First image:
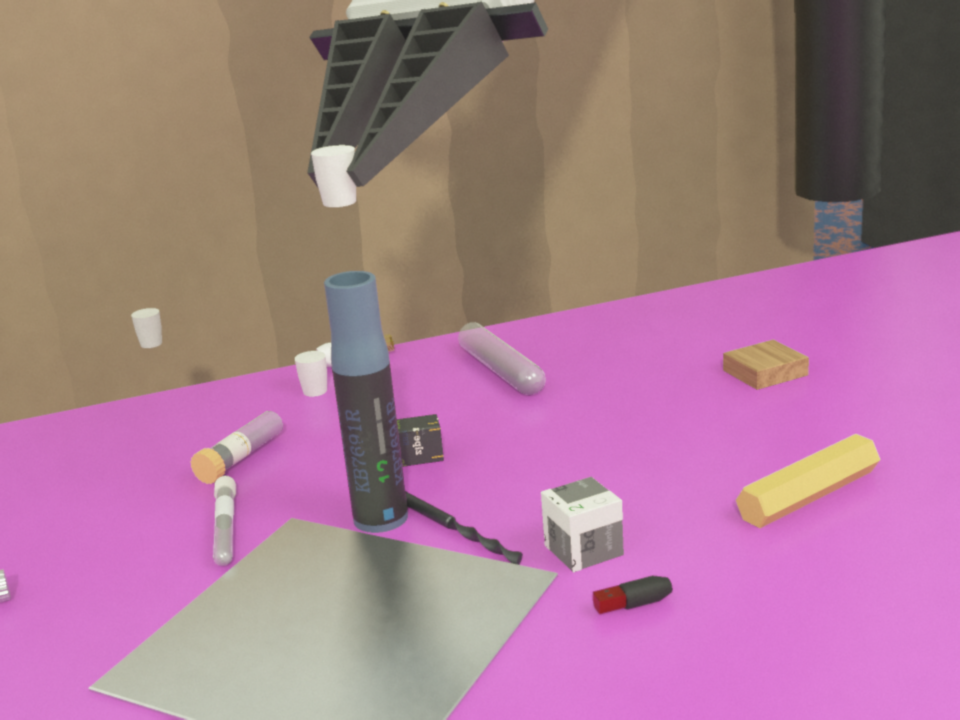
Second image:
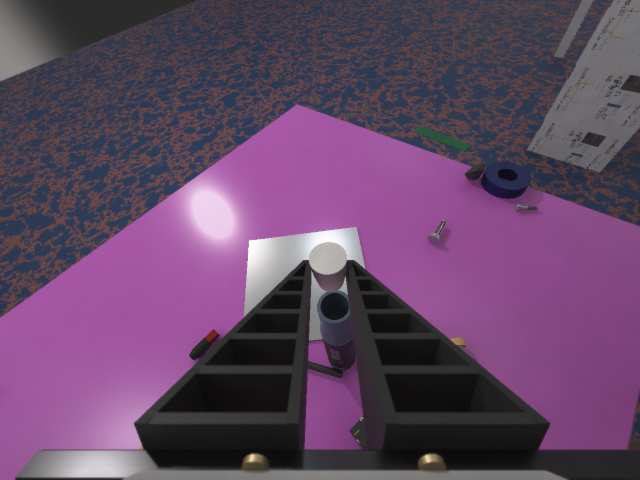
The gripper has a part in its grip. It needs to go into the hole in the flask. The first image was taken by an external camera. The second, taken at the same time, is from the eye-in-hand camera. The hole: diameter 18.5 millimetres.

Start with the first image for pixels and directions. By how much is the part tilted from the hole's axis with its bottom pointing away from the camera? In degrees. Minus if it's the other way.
0
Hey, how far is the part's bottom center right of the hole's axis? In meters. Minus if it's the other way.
0.0000
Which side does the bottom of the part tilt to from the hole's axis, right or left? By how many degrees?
0°
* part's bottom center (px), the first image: [339, 202]
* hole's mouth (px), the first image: [349, 279]
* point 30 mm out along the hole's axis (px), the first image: [341, 214]
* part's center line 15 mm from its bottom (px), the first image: [335, 169]
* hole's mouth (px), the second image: [334, 306]
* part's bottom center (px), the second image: [330, 280]
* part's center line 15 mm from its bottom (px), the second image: [328, 266]
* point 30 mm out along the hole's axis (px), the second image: [331, 284]
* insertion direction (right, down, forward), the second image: [0.10, 0.58, 0.81]
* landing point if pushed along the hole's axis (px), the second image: [334, 306]
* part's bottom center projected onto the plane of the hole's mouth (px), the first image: [349, 279]
